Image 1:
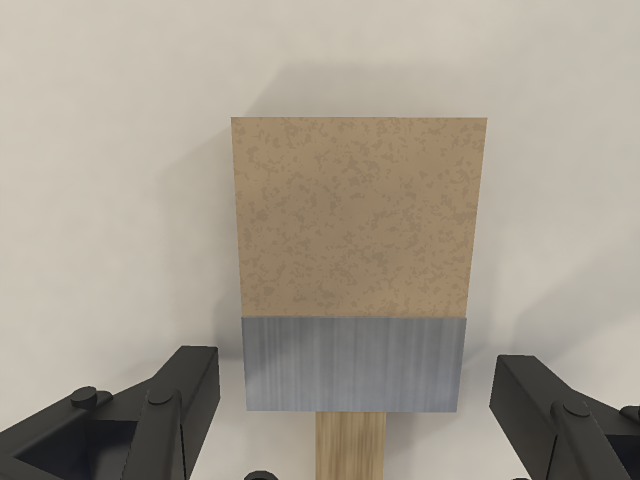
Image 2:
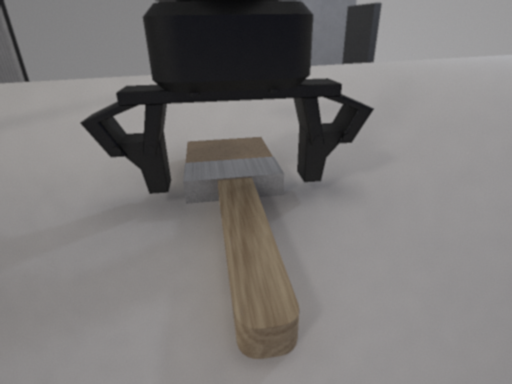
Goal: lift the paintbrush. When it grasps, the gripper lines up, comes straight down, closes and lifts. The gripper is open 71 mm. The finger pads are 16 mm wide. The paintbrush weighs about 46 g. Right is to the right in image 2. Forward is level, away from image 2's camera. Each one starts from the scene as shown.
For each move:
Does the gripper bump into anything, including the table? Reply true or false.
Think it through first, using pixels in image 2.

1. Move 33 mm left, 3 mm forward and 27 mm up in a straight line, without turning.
Path of the gripper's tip: [236, 181] to [171, 132]
Height above the table: 8 mm to 35 mm
Nothing is in the way.
Answer: false

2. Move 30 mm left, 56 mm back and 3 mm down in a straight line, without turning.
Path of the gripper's tip: [236, 181] to [152, 248]
Height above the table: 8 mm to 5 mm
After 46 mm, a finger hits the paintbrush at [265, 214].
Answer: true

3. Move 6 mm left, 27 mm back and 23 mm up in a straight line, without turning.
Path of the gripper's tip: [236, 181] to [218, 160]
Height above the table: 8 mm to 30 mm
Nothing is in the way.
Answer: false
